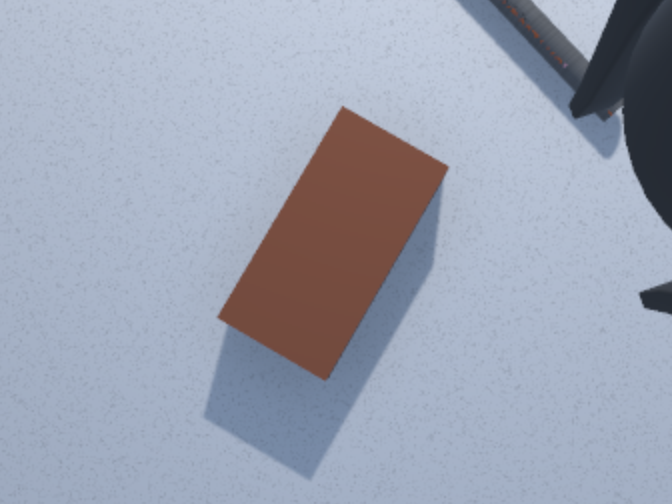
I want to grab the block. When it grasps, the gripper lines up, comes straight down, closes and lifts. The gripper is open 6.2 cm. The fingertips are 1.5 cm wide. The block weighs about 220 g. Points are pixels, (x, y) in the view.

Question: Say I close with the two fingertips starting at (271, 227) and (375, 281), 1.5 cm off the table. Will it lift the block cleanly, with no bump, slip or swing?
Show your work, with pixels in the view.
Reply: Way in: a finger hits the block at (369, 292).
Answer: No
